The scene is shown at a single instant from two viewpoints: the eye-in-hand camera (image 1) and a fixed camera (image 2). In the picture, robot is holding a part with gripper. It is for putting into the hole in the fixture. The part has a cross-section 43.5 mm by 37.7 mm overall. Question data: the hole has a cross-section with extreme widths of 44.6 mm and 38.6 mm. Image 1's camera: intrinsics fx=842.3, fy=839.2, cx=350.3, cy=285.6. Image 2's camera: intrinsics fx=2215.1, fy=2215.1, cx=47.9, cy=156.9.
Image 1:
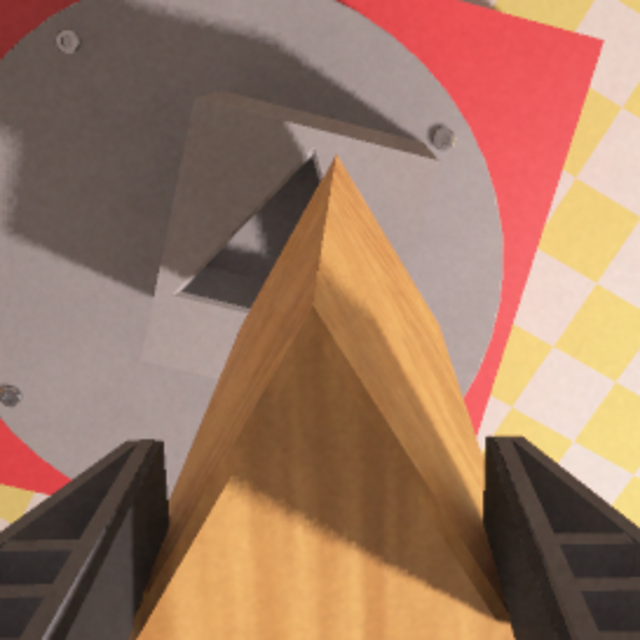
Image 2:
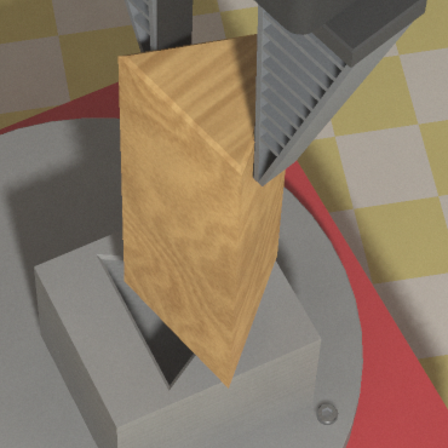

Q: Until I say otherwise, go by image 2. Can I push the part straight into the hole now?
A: Not yet. Turn the part 15° clockwise, as seen from its rear end. Move the part 10 mm to the left and 8 mm further from the camera. Then slide it straight in.
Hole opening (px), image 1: (285, 263)
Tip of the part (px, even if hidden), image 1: (338, 269)
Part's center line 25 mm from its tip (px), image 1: (336, 301)
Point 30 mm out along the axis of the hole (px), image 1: (274, 299)
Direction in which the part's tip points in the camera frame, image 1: [0.00, -0.26, 0.97]
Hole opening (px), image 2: (175, 302)
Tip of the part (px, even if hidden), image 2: (209, 309)
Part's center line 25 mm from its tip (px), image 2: (211, 266)
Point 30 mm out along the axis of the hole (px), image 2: (176, 251)
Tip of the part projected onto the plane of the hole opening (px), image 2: (209, 328)
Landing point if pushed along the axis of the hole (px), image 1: (339, 256)
